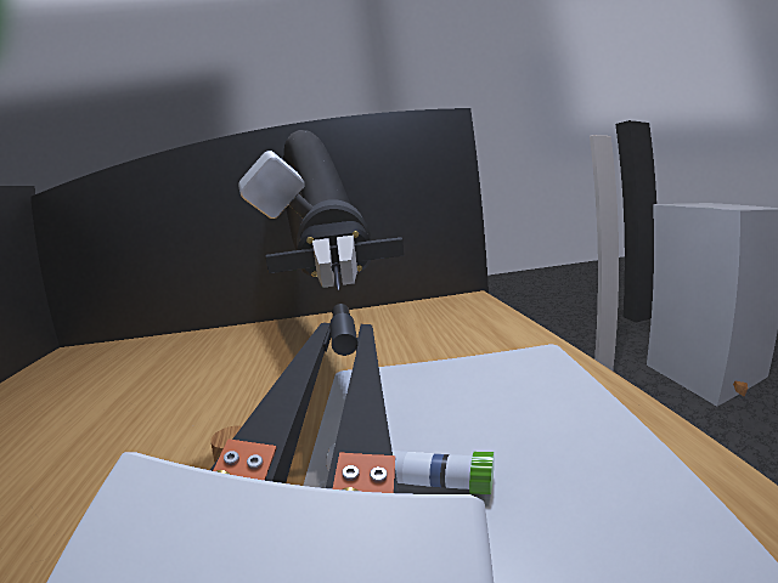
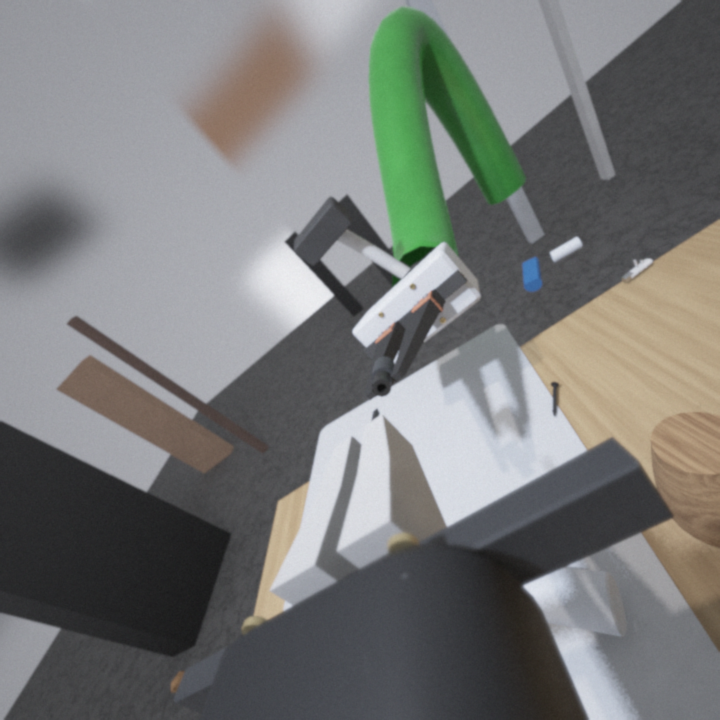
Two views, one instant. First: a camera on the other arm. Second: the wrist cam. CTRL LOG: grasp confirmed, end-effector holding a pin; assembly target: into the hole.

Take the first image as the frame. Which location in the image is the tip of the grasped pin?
x=338, y=290
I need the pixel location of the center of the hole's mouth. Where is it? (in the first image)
x=340, y=311
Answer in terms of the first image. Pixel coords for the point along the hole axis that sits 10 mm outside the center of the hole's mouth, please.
x=339, y=302
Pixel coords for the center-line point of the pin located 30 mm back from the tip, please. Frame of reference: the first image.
x=336, y=269
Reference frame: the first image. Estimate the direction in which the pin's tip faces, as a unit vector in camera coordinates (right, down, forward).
[0.16, 0.45, -0.88]
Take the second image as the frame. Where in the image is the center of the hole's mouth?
x=381, y=388
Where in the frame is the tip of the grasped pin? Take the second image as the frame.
x=376, y=408
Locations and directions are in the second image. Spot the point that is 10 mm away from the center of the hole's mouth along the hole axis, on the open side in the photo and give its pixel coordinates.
x=380, y=397
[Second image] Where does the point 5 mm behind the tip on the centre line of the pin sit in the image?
x=376, y=414
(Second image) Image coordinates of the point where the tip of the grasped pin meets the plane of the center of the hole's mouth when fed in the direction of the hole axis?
x=380, y=386
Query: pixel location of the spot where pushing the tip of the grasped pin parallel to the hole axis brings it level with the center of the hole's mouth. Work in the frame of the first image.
x=340, y=309
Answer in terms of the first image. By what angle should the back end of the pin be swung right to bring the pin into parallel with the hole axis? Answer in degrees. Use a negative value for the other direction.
-0.3
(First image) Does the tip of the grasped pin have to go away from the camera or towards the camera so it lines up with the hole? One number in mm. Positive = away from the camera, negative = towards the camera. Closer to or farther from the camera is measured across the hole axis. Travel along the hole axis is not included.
+1
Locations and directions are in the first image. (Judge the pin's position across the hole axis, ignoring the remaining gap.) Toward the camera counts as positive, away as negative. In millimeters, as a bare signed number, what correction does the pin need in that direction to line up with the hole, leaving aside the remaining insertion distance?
-1
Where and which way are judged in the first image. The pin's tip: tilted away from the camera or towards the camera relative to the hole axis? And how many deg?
0.0°
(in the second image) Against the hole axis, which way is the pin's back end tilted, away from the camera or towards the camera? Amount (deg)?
away, 0.2°
